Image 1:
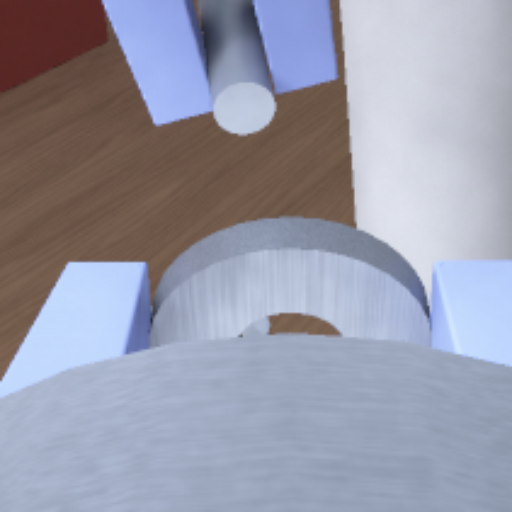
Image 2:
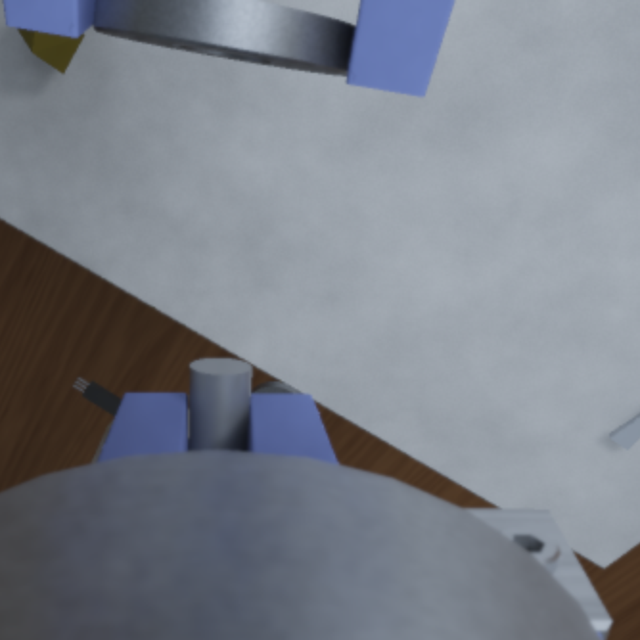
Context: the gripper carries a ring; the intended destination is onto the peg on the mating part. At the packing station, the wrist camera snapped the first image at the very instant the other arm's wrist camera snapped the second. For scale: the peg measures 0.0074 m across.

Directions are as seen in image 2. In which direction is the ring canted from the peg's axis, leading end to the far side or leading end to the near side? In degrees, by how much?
0°

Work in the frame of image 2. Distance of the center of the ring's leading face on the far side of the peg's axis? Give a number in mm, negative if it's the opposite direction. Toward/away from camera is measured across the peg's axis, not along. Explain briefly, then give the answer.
Image 2: leading end at [223, 54], peg at [220, 366]
Image 1: leading end at [290, 318], peg at [244, 108]
Let g be the gap along the axis, d the offset away from image 2's camera, and s the offset to the right in image 2
s ≈ -0.9 mm
In image 2 it looks 32.8 mm out along the axis: 0.96 g + 0.27 d = 32.8
In image 1 it looks 20.9 mm out along the axis: 0.59 g + 0.81 d + 0.06 s = 20.9
Solving: g = 33.8 mm, d = 1.2 mm
=> +1.2

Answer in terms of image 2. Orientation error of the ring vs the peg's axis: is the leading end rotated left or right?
Left

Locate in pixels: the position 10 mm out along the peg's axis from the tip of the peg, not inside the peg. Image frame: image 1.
[253, 161]

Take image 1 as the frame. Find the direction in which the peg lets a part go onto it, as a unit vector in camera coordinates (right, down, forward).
[-0.13, -0.75, 0.65]

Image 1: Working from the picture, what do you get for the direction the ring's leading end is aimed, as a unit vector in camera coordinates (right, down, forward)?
[0.00, -0.77, 0.64]

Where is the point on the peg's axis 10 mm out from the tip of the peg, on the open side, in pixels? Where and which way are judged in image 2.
[223, 281]

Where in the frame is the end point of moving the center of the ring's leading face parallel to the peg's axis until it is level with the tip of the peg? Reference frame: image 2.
[213, 362]

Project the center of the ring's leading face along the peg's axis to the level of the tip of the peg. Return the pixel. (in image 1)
[254, 117]
